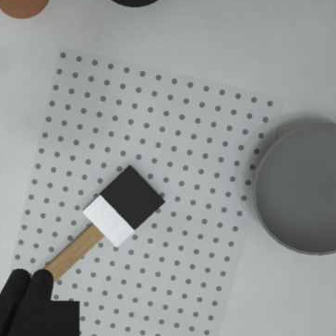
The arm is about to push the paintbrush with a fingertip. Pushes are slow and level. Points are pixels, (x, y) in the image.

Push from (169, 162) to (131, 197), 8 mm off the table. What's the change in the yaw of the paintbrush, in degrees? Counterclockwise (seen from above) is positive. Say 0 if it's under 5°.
0
